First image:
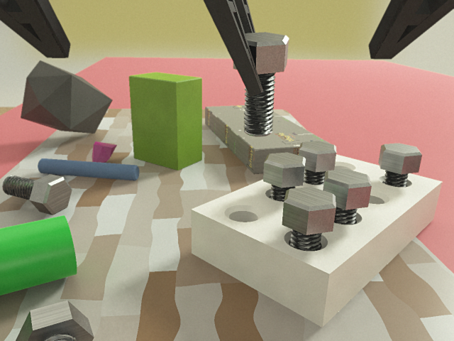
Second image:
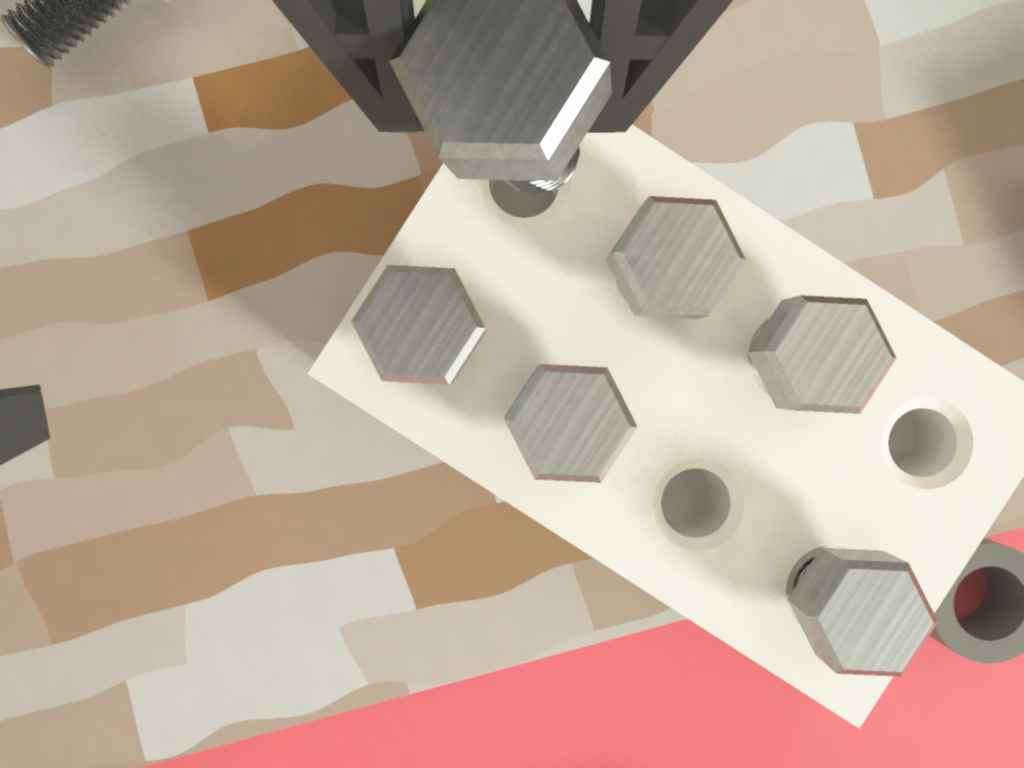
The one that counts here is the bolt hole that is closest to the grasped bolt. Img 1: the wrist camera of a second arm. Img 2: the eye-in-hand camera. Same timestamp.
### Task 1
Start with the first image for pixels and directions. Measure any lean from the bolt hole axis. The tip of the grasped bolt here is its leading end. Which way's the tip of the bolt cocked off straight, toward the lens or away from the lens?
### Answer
Away
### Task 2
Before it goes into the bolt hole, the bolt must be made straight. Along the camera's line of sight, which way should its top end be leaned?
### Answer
Away from the camera
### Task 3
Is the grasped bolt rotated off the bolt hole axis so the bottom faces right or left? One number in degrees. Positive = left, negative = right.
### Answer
-1
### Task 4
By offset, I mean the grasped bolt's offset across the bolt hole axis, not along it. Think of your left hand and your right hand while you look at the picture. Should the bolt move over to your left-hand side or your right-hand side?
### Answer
It should move over to the left-hand side.
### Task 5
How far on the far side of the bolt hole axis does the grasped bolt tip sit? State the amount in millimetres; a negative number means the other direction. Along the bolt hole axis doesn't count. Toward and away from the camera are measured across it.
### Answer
0.4
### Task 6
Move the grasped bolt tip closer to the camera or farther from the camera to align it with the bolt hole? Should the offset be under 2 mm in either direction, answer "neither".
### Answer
neither
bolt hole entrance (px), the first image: (243, 213)
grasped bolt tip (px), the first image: (258, 131)
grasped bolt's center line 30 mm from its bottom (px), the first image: (260, 56)
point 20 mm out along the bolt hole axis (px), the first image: (245, 170)
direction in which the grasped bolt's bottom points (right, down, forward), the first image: [0.00, 0.87, 0.50]
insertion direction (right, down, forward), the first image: [-0.02, 0.93, 0.37]
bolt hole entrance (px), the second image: (524, 180)
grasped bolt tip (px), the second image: (537, 153)
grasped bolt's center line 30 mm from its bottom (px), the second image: (506, 81)
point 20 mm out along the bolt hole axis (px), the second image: (527, 152)
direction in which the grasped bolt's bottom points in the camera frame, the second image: [0.13, -0.02, 0.99]
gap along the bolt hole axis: 37.2 mm
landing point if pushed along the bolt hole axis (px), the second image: (529, 204)
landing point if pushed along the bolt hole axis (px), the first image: (253, 213)
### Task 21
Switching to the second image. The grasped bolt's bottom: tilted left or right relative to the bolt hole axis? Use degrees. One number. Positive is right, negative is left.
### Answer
8
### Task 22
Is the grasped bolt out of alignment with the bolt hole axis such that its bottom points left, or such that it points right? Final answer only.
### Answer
right
